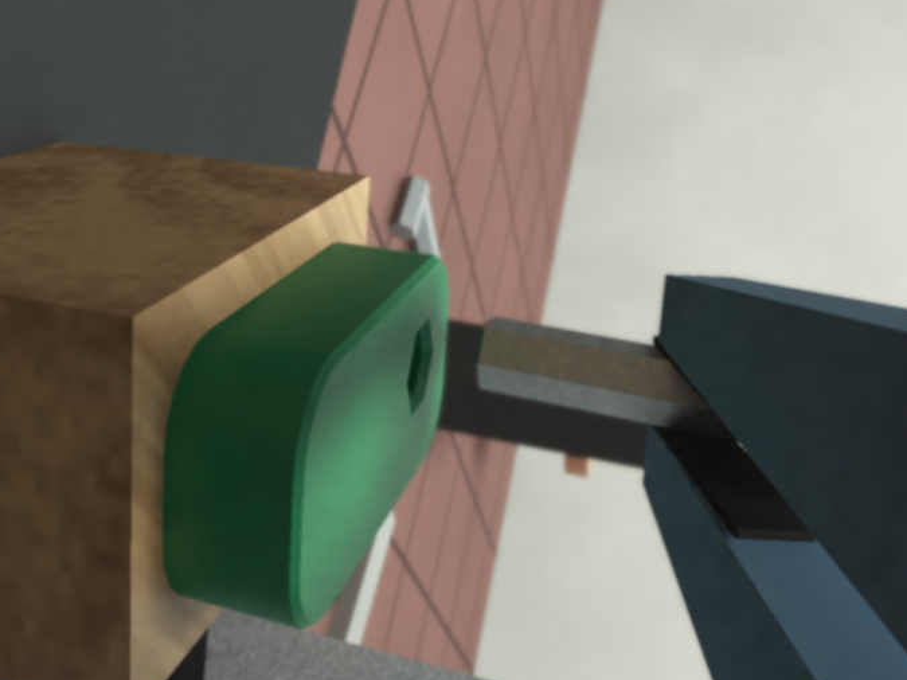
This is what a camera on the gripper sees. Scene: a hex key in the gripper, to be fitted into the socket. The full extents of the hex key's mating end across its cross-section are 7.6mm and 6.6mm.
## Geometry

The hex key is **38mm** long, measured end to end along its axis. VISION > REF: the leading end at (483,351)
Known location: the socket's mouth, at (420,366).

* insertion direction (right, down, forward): [-0.91, -0.11, 0.39]
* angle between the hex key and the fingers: 66.5°
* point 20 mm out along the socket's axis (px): (633,403)
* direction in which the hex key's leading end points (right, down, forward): [-0.90, -0.13, 0.43]
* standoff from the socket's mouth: 4.6 mm
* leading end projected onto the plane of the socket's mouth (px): (438,343)
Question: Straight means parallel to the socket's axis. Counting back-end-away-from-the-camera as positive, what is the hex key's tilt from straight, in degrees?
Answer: -2.2 degrees
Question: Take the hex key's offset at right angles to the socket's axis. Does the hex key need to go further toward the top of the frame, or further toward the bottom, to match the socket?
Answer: Further toward the bottom
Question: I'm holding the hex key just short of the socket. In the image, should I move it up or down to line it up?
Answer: down
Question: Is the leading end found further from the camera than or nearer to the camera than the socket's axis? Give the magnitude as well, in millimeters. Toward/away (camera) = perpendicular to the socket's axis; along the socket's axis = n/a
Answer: further, 6.9 mm
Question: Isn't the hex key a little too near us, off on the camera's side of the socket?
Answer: No
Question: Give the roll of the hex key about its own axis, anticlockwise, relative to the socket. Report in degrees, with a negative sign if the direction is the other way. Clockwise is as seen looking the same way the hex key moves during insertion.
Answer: 0.1
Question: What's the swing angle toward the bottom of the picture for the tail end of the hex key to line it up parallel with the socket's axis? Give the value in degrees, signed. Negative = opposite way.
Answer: -1.5
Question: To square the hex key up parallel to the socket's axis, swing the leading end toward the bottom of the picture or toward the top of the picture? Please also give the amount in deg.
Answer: down, 1.5°
